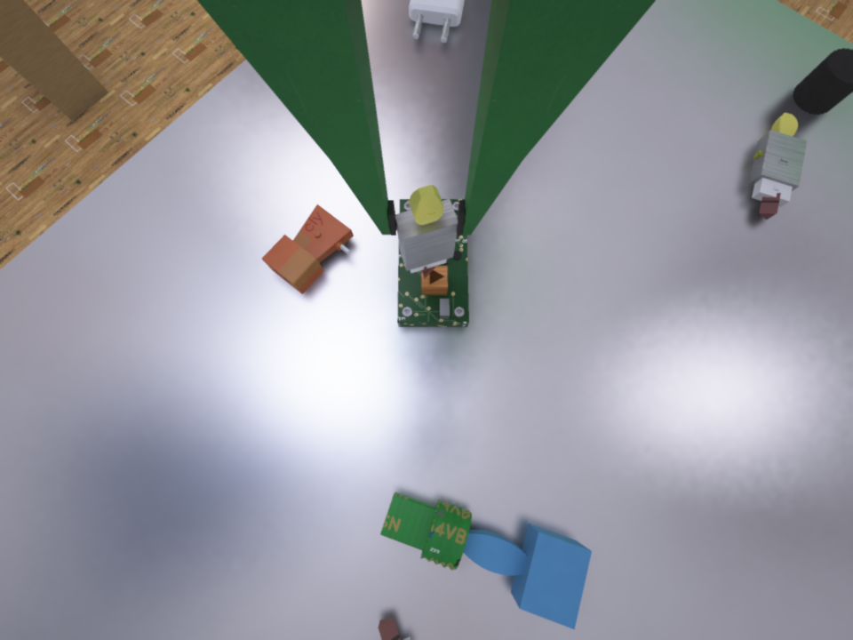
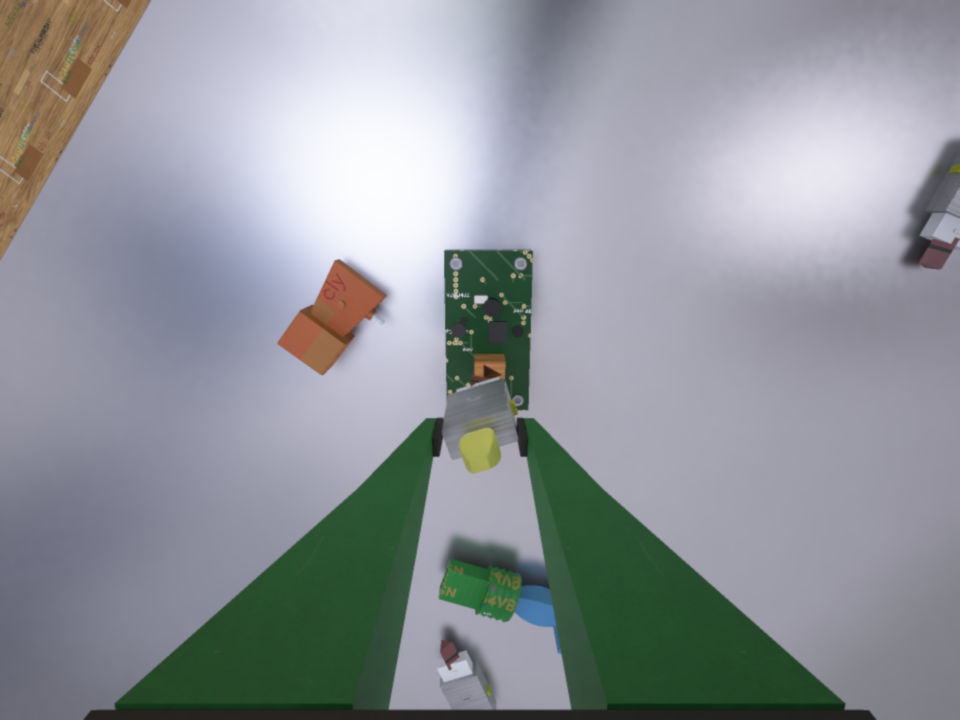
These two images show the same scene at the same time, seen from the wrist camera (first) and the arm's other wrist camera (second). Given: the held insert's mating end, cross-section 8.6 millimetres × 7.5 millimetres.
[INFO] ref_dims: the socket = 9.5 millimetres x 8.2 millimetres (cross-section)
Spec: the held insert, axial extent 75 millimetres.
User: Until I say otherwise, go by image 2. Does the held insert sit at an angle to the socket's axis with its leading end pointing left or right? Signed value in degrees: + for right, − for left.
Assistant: 0.0

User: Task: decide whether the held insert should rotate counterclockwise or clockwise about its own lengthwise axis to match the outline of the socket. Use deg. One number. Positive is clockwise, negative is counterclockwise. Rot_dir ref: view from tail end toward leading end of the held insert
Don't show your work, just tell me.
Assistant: 17.7

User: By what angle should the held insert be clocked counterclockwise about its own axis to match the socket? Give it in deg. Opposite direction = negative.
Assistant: -17.7
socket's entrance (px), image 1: (434, 276)
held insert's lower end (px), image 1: (426, 270)
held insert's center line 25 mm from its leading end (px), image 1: (426, 250)
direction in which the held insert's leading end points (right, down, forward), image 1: [0.00, 0.25, 0.97]
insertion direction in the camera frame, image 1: [0.00, 0.25, 0.97]
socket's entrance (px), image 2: (489, 374)
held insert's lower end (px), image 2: (480, 381)
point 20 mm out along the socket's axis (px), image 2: (490, 389)
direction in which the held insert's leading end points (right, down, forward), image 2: [0.00, -0.27, 0.96]
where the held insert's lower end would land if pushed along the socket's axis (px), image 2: (480, 375)
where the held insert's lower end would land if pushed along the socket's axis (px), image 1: (426, 276)
